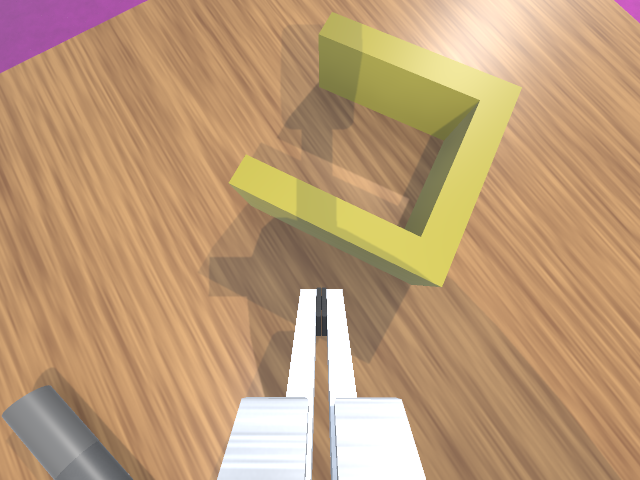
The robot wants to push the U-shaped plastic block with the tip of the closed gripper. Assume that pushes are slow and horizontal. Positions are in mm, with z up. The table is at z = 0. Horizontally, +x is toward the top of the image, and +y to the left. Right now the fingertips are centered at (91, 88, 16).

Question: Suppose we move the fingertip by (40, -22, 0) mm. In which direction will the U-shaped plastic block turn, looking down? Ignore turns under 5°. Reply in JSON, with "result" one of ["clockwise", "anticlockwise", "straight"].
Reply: {"result": "straight"}
